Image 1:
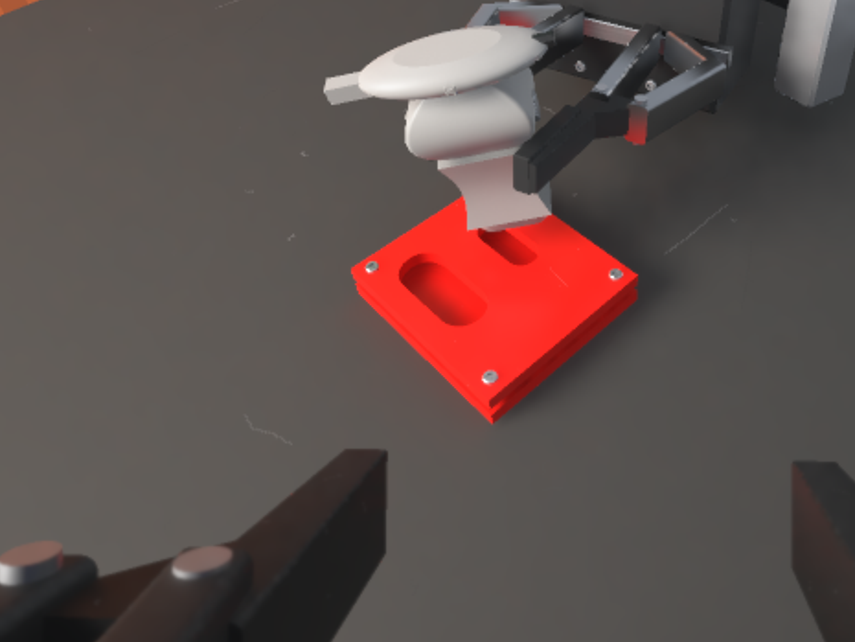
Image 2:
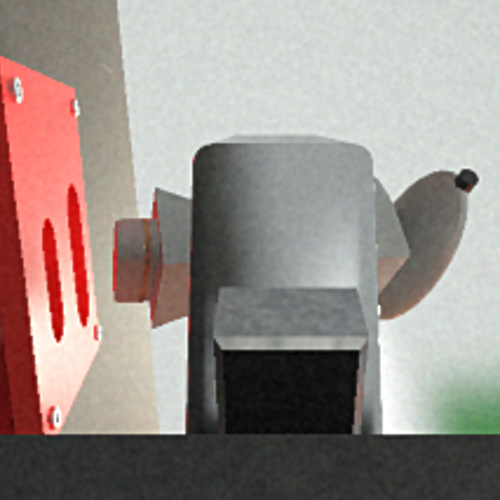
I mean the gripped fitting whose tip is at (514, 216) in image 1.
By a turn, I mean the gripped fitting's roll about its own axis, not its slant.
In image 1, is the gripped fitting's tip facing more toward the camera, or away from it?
away
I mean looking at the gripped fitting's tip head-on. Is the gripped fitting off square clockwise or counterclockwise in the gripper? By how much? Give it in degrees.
31 degrees clockwise
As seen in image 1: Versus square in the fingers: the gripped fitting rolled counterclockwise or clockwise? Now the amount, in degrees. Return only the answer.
31 degrees counterclockwise
